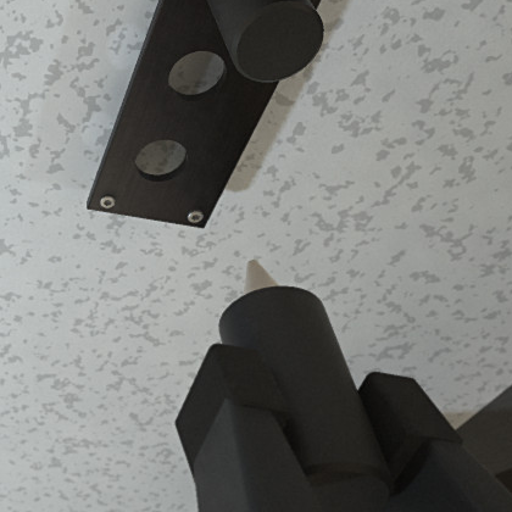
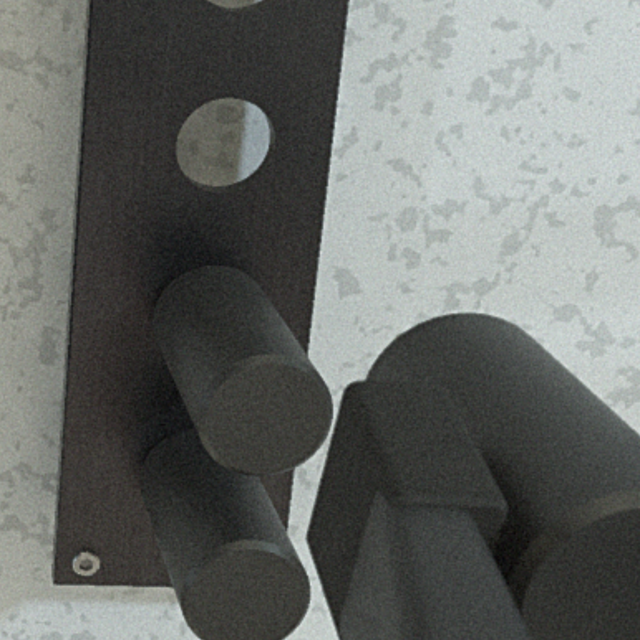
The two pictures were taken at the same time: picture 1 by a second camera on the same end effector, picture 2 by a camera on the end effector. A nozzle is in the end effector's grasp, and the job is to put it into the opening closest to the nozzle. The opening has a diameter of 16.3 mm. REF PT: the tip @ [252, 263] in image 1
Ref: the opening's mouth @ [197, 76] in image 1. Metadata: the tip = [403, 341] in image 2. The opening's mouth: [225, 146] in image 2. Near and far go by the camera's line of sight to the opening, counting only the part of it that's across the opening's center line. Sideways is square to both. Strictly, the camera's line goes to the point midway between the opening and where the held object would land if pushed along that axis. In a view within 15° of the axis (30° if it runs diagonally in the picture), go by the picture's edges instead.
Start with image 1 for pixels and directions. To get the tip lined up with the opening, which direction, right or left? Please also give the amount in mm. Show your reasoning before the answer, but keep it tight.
Tip at [252, 263], opening at [197, 76]
Gap along the axis ≈ 81.6 mm
Pushed straight in, it lands at [190, 73]
Its miss has a component of 5.6 px left
Scale that way ≈ 3.67 px/mm
Offset = 5.6 / 3.67 = 1.5 mm
=> right, 1.5 mm
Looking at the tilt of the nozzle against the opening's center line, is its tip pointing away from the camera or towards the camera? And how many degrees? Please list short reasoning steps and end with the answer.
If it were straight, the nozzle would be seen about 45° from end-on
It's seen about 46° from end-on
Its rear end leans 46 - 45 = 1° away from the camera, so its tip points towards the camera
=> towards, 1 degree
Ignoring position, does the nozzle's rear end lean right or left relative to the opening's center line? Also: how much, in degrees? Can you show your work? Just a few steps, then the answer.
Tip at [252, 263]
50 mm back along its center line: [318, 471]
If it were straight, that would be at [319, 469]
The difference has a component of 1.5 px left
At about 6.52 px/mm, that's 1.5 / 6.52 = 0.2 mm
Its rear end leans asin(0.2 / 50) = 0° that way
=> 0 degrees
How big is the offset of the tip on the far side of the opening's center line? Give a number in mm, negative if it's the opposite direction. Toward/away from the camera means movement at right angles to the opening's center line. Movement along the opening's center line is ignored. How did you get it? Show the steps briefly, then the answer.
Image 1: tip at [252, 263], opening at [197, 76]
Image 2: tip at [403, 341], opening at [225, 146]
Let g be the gap along the axis, d the offset away from image 1's camera, and s the offset to the right in image 1
s ≈ -1.5 mm
In image 1 it looks 41.1 mm out along the axis: 0.52 g + 0.85 d + 0.01 s = 41.1
In image 2 it looks 29.7 mm out along the axis: 0.34 g - 0.94 d - 0.09 s = 29.7
Solving: g = 82.0 mm, d = -1.8 mm
=> -1.8
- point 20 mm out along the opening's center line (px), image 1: [209, 113]
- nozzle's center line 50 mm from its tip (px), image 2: [605, 572]
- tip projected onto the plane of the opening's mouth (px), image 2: [239, 149]
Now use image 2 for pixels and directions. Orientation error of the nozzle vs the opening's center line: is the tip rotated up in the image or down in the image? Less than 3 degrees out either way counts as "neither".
neither
